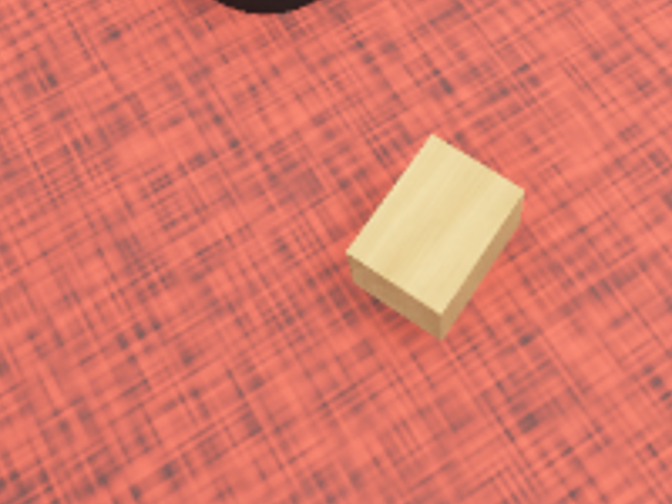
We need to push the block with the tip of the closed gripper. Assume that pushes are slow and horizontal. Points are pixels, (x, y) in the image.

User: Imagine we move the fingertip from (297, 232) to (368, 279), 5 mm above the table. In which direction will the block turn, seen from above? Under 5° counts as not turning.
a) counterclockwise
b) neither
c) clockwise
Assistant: a
